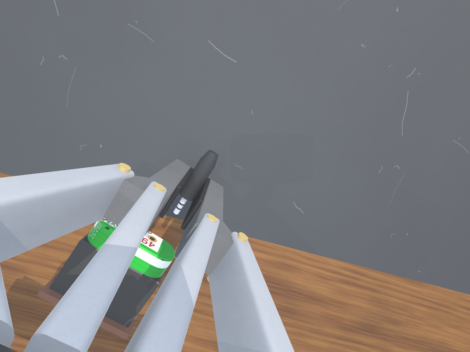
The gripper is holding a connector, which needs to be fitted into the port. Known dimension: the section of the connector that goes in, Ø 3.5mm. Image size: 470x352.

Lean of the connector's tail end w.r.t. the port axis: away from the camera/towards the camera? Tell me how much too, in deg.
towards, 6°
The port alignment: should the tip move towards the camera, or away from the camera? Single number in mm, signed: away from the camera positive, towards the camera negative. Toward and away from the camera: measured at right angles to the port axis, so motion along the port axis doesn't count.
6.6
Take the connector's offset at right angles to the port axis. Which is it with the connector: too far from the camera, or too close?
Too close to the camera, 6.6 mm.
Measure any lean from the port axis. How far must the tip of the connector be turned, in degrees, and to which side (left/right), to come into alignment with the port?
2 degrees, left
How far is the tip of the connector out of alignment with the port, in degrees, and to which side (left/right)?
2 degrees, right
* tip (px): (175, 213)
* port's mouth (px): (152, 238)
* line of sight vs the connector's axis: 63°
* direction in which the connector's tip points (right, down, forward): [-0.54, 0.81, 0.23]
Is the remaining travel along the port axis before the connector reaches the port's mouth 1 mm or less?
no
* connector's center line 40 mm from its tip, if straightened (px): (210, 162)
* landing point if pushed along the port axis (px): (153, 245)
